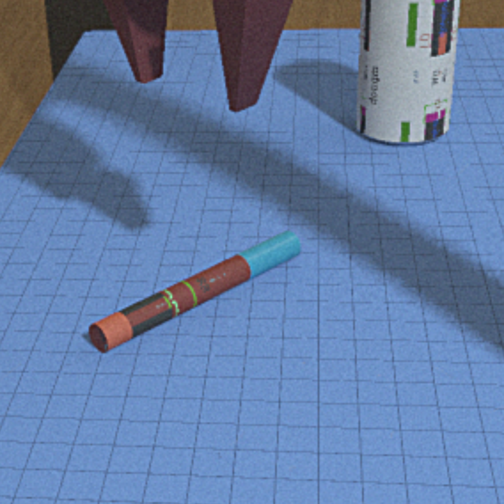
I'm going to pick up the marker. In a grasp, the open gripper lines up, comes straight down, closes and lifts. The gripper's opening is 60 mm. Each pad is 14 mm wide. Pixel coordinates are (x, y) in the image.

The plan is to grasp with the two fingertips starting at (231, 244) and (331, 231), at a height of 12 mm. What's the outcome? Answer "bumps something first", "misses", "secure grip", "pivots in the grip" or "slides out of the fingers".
slides out of the fingers
